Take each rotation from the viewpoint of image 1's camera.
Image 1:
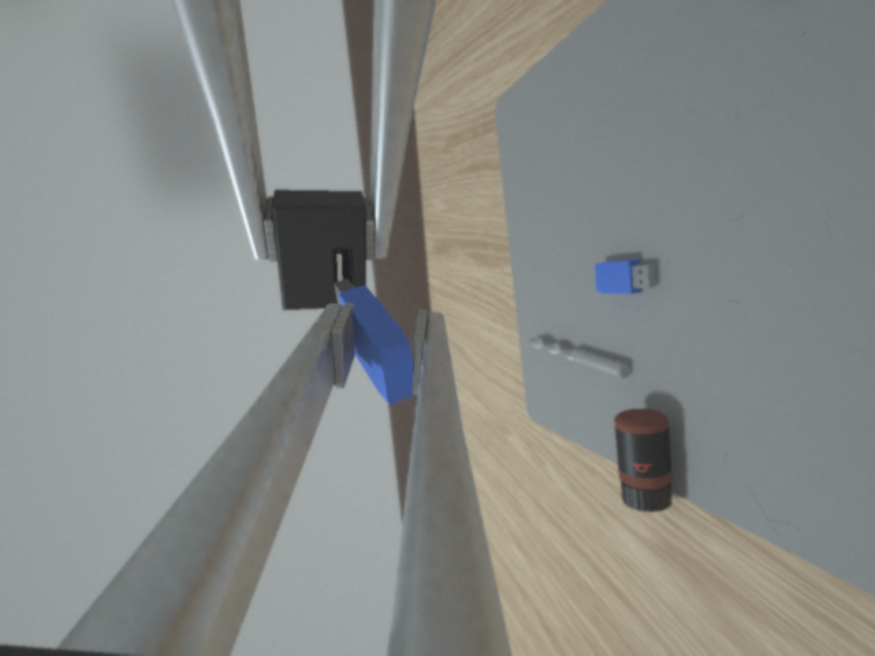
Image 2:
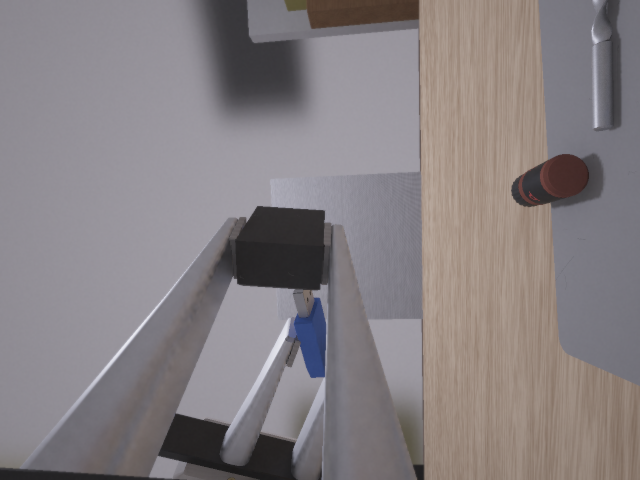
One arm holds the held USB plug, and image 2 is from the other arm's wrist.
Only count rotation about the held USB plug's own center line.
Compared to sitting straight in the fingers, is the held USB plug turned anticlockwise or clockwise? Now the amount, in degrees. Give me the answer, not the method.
Anticlockwise, 8°

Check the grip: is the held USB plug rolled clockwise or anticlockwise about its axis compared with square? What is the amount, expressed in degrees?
Anticlockwise, 8°

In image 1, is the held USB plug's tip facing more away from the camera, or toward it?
Away
